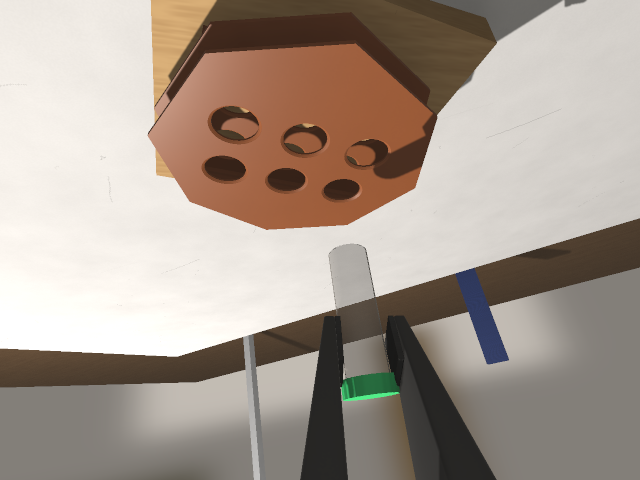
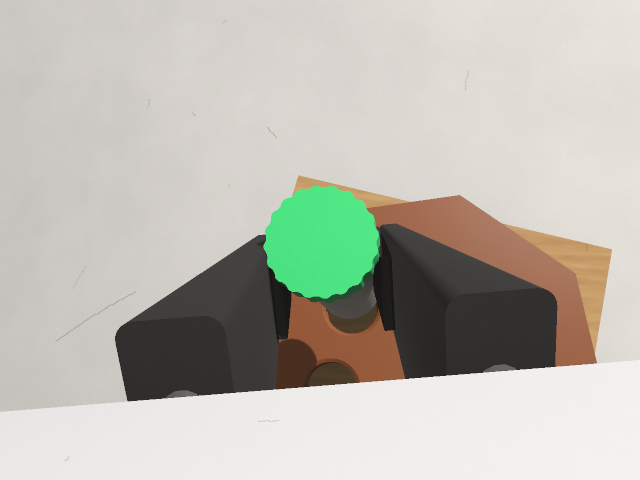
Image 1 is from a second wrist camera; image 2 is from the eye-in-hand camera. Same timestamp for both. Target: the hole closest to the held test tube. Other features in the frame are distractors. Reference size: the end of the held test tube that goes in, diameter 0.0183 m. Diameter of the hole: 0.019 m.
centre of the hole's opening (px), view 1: (341,191)
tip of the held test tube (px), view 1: (347,251)
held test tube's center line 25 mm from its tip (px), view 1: (355,301)
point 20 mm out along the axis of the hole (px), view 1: (344,224)
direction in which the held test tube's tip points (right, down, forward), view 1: [-0.12, -0.87, 0.48]
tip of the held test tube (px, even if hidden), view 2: (349,288)
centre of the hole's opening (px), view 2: (351,306)
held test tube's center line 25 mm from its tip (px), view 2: (341,274)
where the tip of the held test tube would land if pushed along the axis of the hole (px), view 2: (351,303)
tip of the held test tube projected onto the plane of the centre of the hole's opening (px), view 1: (341,192)
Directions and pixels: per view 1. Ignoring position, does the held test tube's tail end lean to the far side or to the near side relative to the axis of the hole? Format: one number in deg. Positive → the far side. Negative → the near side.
0
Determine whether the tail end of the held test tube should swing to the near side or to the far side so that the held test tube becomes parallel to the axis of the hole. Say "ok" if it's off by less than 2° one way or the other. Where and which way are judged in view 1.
ok
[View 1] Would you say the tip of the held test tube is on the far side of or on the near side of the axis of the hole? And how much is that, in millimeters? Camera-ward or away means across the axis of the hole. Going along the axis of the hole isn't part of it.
far side, 1 mm
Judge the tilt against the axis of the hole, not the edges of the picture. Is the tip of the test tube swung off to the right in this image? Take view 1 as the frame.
No.
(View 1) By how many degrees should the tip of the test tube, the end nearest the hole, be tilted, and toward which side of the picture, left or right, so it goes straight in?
4° to the right
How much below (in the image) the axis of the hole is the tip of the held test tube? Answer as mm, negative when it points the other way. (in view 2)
-1
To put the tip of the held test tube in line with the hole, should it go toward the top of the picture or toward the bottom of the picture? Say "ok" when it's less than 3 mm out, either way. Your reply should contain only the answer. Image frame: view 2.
ok
